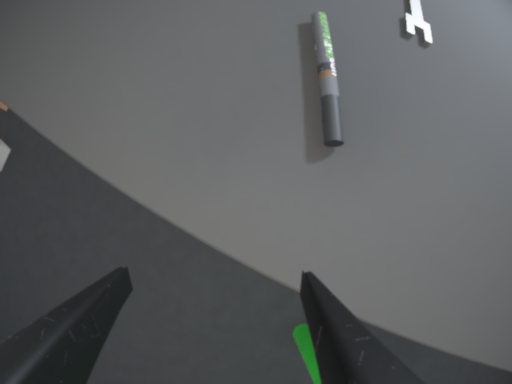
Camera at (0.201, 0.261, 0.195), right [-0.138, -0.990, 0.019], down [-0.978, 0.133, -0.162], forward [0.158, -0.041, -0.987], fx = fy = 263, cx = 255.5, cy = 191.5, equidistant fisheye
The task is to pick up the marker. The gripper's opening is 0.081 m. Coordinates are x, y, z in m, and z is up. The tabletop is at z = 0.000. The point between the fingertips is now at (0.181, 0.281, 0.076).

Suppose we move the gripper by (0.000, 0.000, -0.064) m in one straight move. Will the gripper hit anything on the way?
No.
